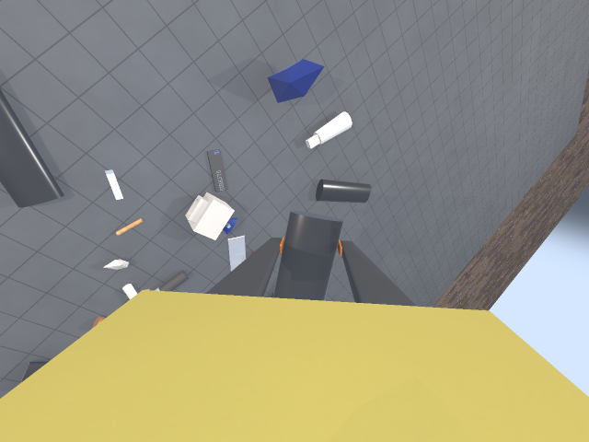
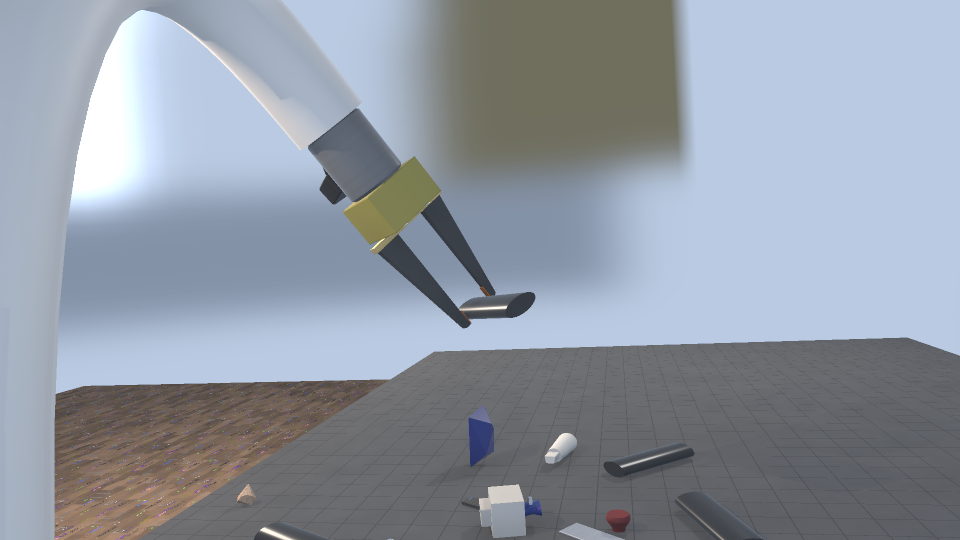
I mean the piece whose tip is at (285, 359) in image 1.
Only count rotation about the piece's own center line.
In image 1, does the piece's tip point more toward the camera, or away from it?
Away
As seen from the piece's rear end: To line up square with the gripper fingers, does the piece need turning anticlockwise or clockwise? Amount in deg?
11° clockwise
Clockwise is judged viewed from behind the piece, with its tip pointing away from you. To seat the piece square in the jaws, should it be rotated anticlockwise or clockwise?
Clockwise
